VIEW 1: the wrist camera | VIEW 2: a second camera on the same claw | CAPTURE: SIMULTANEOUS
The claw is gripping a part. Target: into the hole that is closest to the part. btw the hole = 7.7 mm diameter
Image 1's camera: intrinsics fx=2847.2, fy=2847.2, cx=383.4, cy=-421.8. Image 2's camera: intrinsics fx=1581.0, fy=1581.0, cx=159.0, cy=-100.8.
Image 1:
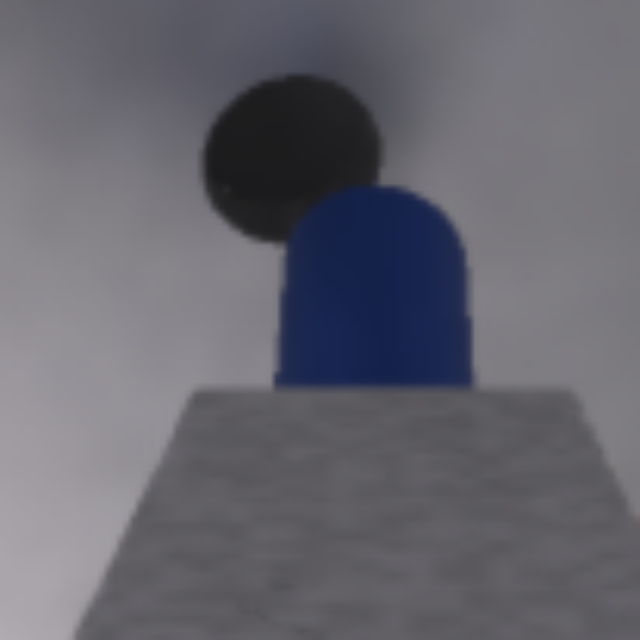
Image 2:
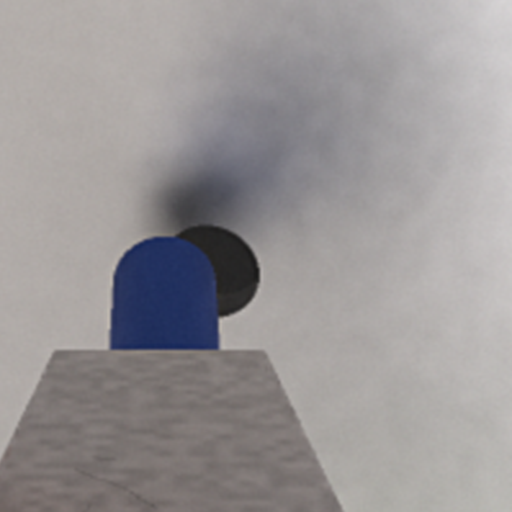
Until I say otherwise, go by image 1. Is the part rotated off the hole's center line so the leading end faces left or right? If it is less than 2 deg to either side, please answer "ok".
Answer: right
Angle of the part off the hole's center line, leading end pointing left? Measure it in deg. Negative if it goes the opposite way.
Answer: -11
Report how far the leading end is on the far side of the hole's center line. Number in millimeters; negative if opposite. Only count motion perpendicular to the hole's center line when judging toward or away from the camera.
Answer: 2.7
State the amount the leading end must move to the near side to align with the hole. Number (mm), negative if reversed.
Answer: 2.7
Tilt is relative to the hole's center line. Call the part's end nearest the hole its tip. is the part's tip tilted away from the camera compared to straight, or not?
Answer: yes
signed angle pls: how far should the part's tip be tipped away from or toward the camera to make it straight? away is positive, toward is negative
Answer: -4°
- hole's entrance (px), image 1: (292, 160)
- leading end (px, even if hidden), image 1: (375, 257)
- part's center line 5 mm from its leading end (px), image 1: (375, 317)
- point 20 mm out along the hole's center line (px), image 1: (385, 402)
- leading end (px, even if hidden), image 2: (164, 276)
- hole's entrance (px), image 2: (209, 271)
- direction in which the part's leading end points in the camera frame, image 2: [0.00, -0.24, 0.97]
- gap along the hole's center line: 5.3 mm
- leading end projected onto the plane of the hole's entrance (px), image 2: (177, 244)
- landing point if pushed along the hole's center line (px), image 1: (351, 199)
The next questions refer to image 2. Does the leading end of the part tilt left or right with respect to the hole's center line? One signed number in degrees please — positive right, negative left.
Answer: -11
